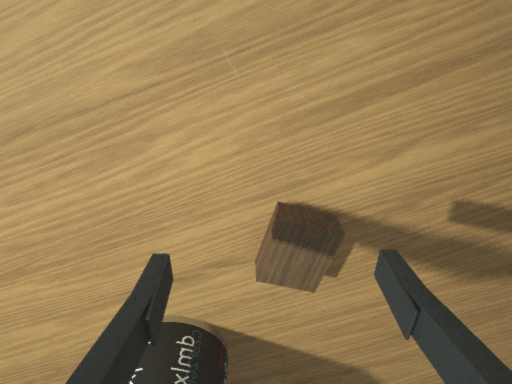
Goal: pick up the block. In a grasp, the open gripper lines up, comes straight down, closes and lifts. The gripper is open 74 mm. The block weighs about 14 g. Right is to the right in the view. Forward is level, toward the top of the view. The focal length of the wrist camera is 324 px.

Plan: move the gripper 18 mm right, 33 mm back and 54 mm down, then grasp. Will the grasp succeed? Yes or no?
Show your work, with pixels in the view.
Open fingertips: (230, 244) and (362, 241)
Their height above the table: 3 mm
Way in: clear.
The fingers overlap it by 15 mm from their tips.
Width at the pads: 38 mm
Once gripped, the pads press on it about 15° from head-on.
Weight: about 14 g
Center of mass: (296, 248), 1 mm horizontally from the middle of where it's gripped
The pads can hold that.
Answer: Yes

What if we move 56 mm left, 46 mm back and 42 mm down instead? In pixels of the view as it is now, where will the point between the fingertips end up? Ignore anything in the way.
(161, 279)

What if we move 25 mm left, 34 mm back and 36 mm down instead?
(216, 268)

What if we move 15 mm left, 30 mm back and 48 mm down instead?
(238, 246)
